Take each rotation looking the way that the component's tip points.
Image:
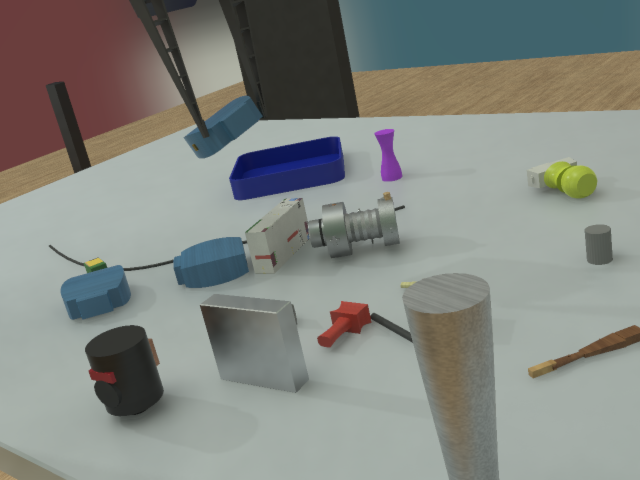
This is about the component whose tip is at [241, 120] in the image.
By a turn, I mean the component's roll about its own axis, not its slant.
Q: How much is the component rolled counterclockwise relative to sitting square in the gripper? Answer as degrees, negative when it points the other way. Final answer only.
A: -17
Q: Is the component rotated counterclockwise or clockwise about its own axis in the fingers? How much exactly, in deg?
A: clockwise, 17 deg
